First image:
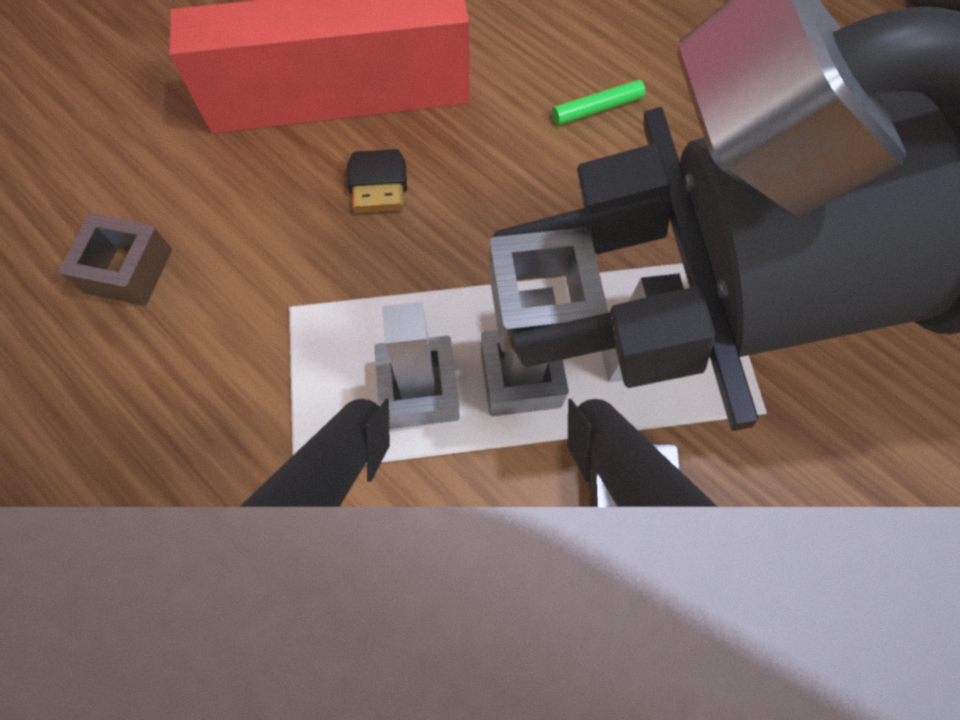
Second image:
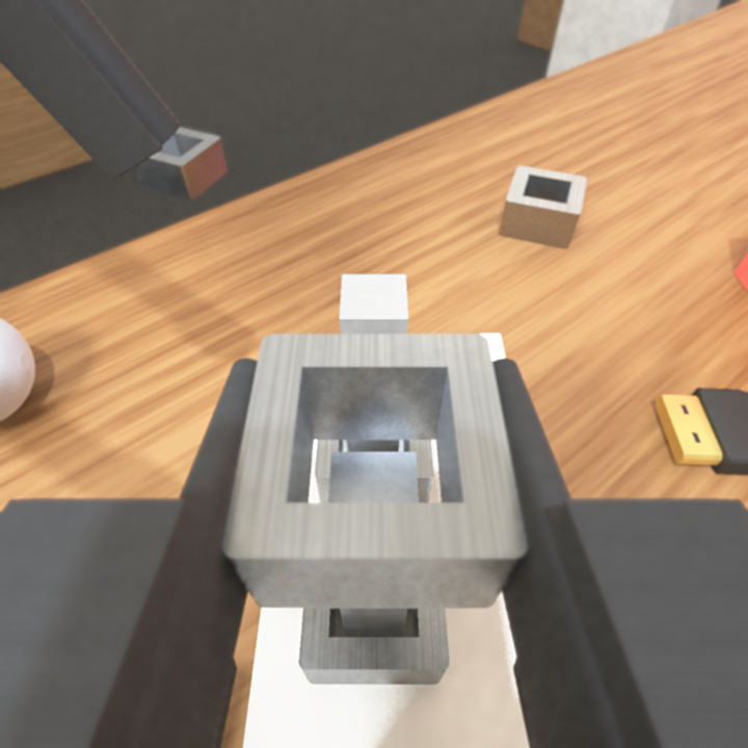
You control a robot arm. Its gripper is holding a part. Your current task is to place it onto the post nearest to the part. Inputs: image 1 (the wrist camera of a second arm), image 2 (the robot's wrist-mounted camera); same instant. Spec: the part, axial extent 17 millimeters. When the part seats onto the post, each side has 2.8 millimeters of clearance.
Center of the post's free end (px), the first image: (536, 307)
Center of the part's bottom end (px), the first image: (541, 303)
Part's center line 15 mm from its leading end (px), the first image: (547, 280)
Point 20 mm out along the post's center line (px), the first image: (543, 275)
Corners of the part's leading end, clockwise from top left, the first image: (487, 267), (579, 257), (597, 341), (501, 353)
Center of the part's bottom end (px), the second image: (375, 495)
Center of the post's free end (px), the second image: (373, 490)
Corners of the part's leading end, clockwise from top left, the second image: (281, 409), (468, 409), (497, 608), (252, 608)
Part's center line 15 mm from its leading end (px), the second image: (374, 438)
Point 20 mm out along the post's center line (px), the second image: (373, 409)
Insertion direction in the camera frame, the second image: [0.00, 0.64, 0.77]
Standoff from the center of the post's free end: 1.5 mm
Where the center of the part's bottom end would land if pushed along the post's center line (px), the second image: (375, 500)
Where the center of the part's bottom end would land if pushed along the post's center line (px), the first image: (541, 306)

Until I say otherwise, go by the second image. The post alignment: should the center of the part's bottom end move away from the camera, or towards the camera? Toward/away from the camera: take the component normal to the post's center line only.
Away

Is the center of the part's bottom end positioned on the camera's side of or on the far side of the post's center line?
Camera's side

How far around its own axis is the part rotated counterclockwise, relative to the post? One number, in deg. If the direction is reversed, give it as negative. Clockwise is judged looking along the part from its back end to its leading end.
0.0

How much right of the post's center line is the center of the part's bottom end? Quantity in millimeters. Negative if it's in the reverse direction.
+0.2

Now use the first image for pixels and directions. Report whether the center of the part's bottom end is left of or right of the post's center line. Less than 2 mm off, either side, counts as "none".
none

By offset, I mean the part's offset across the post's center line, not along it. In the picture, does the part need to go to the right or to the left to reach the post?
It needs to go to the left.

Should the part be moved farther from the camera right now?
No

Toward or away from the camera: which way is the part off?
Away from the camera
